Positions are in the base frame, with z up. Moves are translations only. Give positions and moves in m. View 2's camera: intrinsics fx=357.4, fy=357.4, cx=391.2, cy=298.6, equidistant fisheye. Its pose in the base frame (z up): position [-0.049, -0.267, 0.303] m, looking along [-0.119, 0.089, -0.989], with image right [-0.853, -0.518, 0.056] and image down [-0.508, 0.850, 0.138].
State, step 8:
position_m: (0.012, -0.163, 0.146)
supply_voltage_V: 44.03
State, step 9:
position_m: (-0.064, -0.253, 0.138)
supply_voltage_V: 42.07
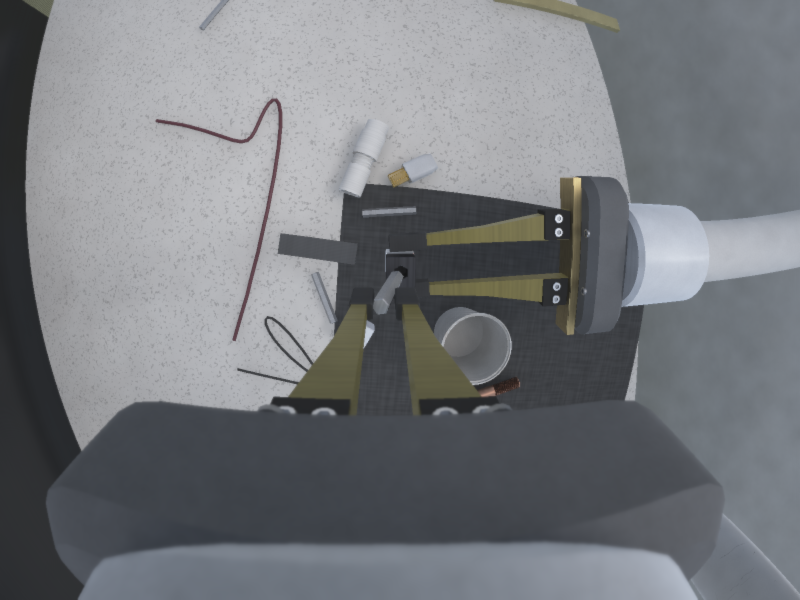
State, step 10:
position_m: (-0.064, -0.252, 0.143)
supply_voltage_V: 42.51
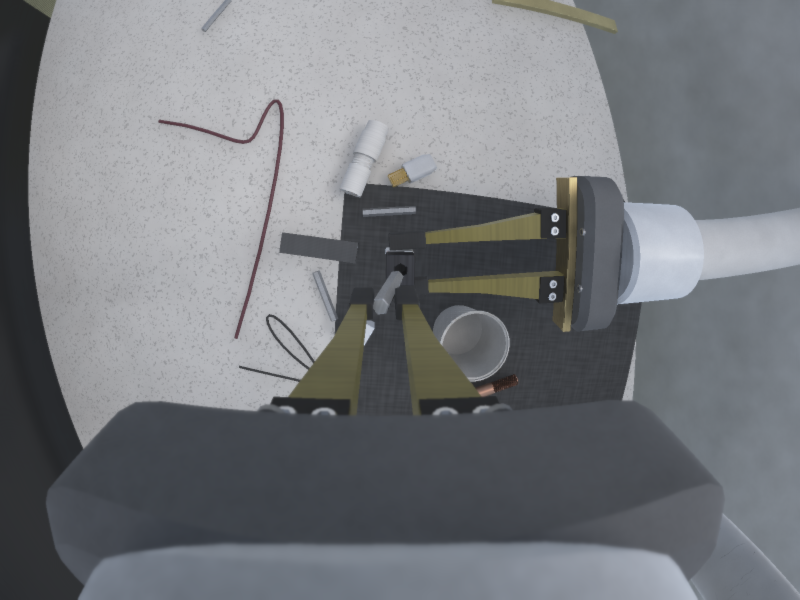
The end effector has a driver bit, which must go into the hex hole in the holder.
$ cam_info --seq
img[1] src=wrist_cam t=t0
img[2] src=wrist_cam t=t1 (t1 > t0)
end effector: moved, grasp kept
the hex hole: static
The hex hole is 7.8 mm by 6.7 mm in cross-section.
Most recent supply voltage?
42.51 V
